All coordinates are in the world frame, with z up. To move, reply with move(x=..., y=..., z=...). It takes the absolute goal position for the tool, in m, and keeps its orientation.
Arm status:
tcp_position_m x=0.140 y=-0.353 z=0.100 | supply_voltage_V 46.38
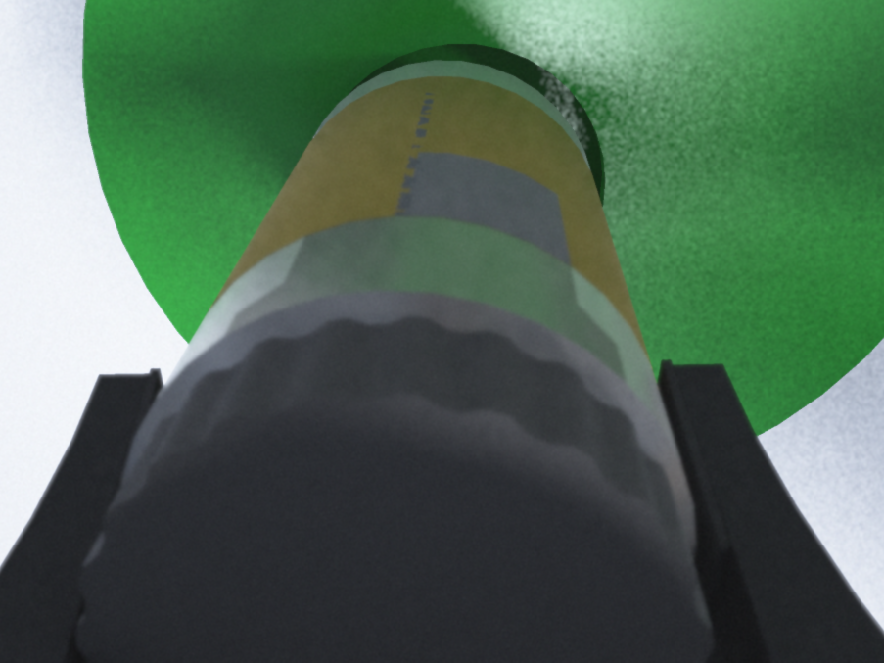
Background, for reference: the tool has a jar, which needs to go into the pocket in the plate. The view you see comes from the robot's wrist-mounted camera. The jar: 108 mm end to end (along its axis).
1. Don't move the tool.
move(x=0.140, y=-0.353, z=0.100)
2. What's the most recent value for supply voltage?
46.38 V
